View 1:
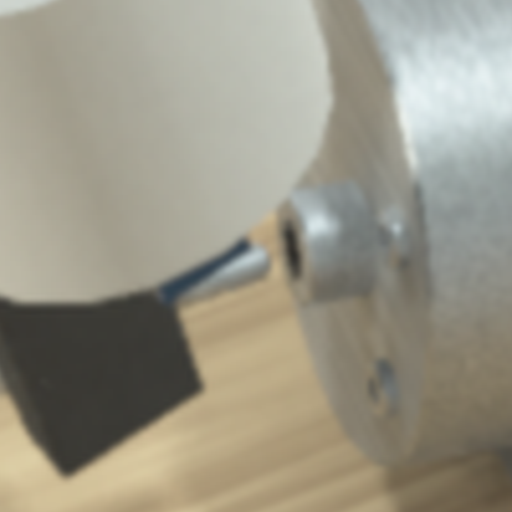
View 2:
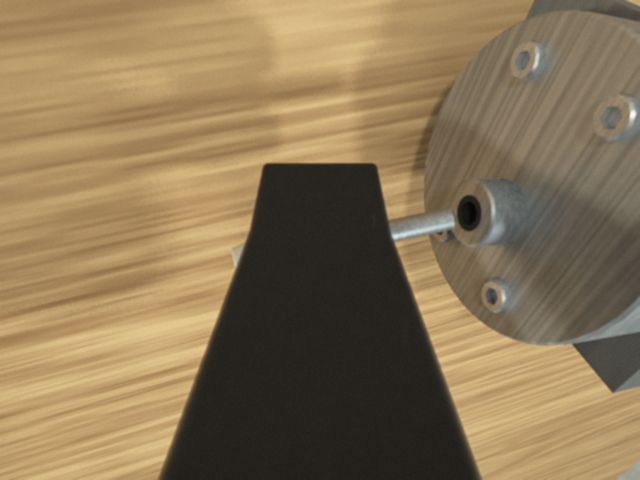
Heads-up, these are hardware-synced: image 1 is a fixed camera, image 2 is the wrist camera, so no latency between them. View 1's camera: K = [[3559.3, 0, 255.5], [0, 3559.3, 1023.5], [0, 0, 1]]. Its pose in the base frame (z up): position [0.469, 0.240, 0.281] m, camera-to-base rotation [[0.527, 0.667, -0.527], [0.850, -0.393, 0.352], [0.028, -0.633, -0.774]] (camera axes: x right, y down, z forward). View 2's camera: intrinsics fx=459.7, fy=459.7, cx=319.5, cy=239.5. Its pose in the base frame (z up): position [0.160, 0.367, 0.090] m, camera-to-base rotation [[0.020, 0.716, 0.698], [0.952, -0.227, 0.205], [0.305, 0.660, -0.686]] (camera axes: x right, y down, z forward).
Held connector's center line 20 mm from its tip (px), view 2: [346, 241]
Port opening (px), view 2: [468, 213]
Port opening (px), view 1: [292, 249]
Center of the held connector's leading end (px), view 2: [451, 218]
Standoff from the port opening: 3 mm
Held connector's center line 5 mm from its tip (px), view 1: [224, 274]
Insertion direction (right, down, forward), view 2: [0.93, -0.04, 0.37]
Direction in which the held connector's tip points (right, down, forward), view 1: [0.86, -0.38, 0.33]
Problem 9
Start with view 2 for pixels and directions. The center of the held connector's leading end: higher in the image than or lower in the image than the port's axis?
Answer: Lower
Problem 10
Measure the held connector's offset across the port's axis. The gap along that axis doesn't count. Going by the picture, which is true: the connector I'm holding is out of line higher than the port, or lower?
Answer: lower
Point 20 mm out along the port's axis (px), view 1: [112, 281]
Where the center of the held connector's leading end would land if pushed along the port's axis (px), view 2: [467, 217]
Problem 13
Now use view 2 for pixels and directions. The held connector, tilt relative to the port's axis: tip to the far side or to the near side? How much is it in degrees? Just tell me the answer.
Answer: Near side, 9°
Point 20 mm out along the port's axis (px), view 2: [370, 215]
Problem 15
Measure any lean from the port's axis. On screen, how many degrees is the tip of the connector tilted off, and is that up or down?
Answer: 10°, up
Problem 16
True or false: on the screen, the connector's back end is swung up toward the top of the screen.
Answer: False
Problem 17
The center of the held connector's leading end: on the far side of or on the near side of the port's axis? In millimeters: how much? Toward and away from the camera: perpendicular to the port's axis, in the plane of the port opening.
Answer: Far side, 1 mm
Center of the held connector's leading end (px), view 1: [264, 259]
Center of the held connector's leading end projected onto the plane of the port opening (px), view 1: [295, 254]
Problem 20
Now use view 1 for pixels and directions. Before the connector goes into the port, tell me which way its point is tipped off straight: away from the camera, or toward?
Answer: Away
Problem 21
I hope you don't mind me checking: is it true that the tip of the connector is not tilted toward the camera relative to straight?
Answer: Yes
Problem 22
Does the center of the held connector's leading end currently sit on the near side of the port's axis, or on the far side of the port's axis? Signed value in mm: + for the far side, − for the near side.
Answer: -1
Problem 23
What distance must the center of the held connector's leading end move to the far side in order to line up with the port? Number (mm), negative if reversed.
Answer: 1
